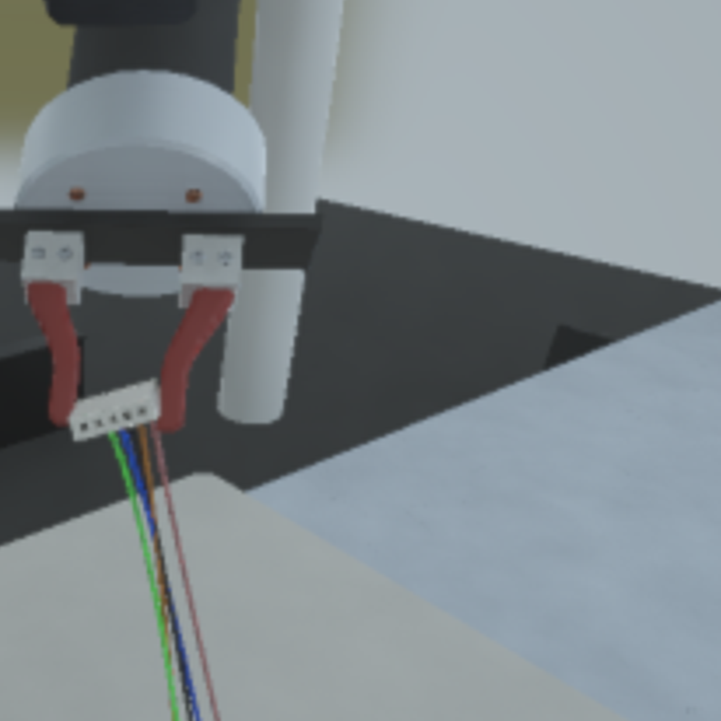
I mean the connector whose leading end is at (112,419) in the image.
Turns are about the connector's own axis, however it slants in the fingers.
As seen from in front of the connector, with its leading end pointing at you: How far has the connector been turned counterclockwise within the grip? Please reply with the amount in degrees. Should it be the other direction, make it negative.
19
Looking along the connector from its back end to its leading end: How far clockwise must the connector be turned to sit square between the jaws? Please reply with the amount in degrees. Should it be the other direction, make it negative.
-19
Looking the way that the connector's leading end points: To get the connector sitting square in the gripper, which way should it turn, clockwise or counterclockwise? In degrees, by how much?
Counterclockwise, 19 degrees
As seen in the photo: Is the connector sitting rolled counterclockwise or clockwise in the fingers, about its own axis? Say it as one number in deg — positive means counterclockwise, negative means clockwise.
19
